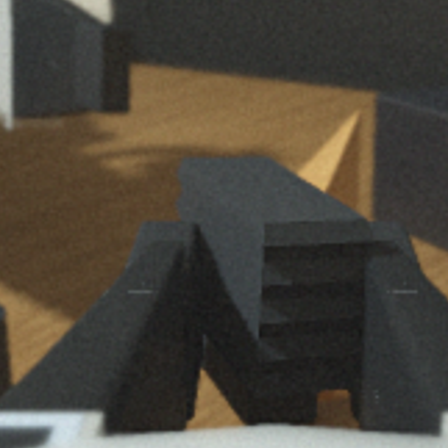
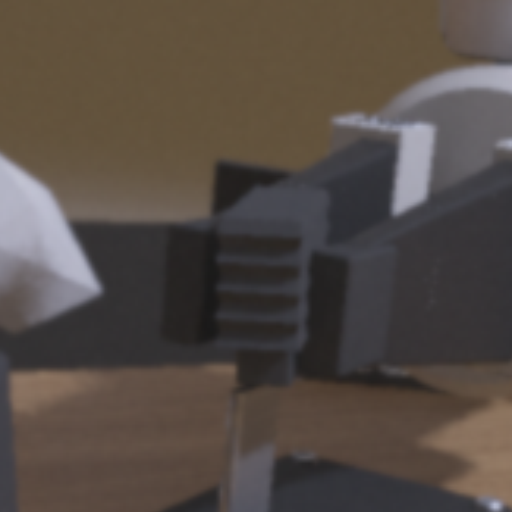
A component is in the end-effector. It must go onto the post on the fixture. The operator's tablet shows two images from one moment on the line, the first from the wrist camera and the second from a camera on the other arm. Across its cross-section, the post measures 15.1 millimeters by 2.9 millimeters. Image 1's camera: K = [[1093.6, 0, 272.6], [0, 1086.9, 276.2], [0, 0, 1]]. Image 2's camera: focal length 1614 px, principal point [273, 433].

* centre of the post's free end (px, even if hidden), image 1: [272, 410]
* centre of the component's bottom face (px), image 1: [255, 394]
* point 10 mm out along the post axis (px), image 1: [272, 343]
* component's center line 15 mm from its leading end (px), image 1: [261, 289]
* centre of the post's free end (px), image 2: [256, 384]
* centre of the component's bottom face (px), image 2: [272, 369]
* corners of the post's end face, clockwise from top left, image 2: [227, 390], [269, 375], [284, 378], [241, 393]
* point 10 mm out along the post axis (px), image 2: [261, 328]
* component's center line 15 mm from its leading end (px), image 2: [275, 284]
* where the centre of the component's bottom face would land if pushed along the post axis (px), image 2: [270, 385]
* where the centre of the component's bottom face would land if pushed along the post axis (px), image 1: [255, 413]
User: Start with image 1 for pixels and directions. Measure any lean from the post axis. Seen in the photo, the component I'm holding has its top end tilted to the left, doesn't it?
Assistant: No
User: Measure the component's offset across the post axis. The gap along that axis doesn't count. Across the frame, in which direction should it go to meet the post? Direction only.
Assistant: right
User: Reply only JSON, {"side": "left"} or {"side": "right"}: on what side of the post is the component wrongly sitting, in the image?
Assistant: {"side": "left"}
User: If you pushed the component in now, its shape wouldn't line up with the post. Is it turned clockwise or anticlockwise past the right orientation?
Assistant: It's turned anticlockwise past it.
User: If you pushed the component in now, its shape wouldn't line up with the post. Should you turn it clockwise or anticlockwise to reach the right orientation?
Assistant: Turn it clockwise.
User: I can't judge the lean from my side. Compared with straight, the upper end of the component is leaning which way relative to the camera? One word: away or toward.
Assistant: away
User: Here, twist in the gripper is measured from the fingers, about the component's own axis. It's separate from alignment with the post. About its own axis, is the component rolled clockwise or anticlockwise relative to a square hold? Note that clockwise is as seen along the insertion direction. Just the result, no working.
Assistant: anticlockwise
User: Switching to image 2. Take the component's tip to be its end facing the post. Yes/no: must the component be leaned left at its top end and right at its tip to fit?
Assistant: no
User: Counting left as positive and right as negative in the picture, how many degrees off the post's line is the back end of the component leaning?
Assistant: 4°
